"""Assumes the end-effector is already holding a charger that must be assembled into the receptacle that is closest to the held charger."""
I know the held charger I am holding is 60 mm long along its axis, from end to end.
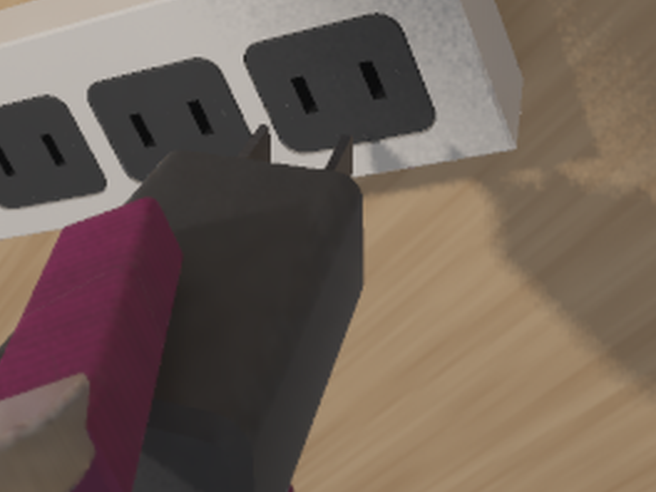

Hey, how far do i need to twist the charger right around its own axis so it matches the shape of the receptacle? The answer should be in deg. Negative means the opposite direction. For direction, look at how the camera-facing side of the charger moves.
-19
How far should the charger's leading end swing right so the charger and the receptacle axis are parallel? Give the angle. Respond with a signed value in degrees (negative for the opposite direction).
-4
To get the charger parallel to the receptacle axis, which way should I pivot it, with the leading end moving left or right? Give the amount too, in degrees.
left, 4 degrees
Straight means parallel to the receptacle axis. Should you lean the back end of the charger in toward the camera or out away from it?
away
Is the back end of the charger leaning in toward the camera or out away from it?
toward
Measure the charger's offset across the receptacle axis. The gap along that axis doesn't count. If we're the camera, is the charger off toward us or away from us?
toward us
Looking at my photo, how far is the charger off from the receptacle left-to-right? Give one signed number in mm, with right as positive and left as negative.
-0.7 mm
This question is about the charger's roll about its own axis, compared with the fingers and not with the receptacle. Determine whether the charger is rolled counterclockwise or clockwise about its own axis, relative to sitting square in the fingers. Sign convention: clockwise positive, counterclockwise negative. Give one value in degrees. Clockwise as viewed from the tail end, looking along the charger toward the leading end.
19
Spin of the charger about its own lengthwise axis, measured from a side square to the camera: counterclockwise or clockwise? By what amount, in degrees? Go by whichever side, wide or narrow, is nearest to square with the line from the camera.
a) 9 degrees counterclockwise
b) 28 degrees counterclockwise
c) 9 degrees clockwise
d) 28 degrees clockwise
b
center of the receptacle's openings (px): [338, 87]
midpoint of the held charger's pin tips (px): [307, 147]
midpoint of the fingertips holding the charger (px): [182, 365]
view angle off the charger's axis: 35 degrees
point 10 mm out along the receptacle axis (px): [323, 121]
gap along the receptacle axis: 19.2 mm
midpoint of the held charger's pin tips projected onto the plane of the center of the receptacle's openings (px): [337, 80]
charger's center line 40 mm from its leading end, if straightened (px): [209, 364]
